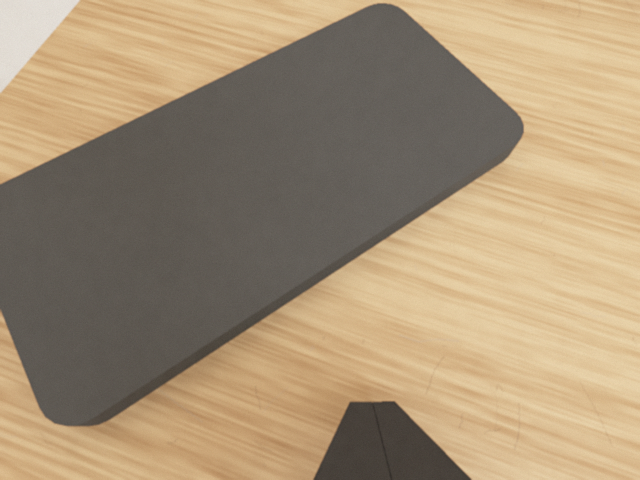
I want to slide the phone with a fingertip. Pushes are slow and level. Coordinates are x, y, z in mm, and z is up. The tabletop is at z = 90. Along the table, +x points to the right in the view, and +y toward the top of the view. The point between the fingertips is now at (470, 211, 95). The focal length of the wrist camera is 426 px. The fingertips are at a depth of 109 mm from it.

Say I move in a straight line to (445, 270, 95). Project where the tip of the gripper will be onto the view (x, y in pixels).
(283, 215)

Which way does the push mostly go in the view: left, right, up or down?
up

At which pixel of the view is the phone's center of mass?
(263, 174)

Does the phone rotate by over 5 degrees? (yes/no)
no

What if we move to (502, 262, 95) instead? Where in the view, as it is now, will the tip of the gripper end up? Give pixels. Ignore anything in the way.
(469, 239)

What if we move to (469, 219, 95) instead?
(368, 387)

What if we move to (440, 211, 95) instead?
(255, 421)

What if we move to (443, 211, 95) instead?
(265, 421)
